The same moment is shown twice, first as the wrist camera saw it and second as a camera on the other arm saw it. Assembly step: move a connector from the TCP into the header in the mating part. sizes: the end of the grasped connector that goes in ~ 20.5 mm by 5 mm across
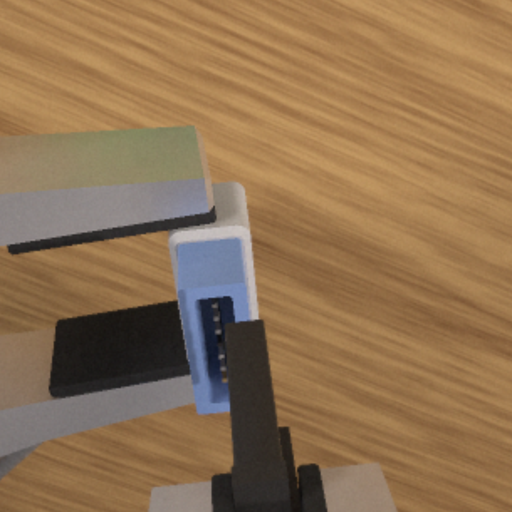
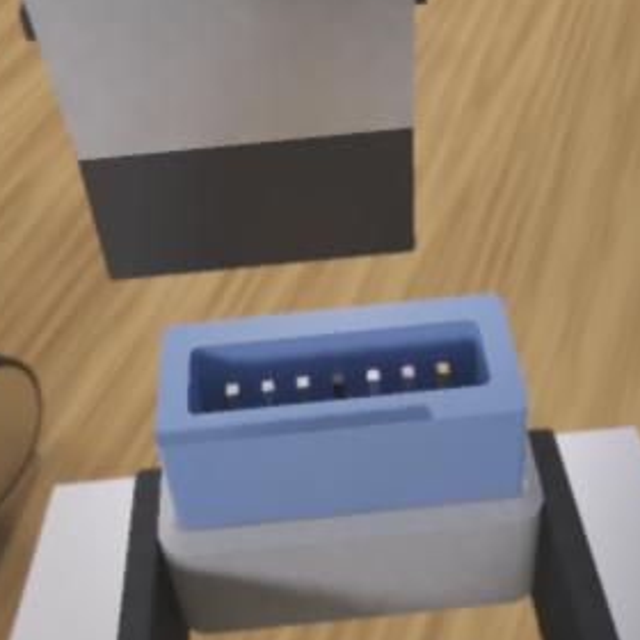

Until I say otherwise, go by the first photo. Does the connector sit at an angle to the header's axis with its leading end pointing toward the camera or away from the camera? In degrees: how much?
0 deg

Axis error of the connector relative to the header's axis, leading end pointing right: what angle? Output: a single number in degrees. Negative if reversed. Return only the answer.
0

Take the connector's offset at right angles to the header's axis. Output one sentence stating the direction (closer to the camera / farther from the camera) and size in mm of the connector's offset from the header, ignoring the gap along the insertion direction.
The connector is 4.4 mm closer to the camera.

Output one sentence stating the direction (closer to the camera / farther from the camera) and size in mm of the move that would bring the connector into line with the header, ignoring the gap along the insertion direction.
Move it 4.4 mm farther from the camera.

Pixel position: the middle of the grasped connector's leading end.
(250, 377)

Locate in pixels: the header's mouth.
(220, 352)

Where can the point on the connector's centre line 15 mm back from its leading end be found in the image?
(261, 483)

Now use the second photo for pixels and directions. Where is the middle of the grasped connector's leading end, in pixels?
(262, 240)

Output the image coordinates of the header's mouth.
(336, 365)

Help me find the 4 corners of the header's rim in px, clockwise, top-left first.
(189, 347), (476, 318), (492, 384), (186, 415)

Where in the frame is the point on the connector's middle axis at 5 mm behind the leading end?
(254, 188)

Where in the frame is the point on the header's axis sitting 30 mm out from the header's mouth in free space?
(302, 18)

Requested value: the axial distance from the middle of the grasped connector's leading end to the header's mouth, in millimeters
8.9 mm

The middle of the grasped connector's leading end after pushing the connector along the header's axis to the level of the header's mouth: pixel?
(274, 323)

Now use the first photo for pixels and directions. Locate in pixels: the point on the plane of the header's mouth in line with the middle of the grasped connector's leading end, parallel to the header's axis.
(245, 327)
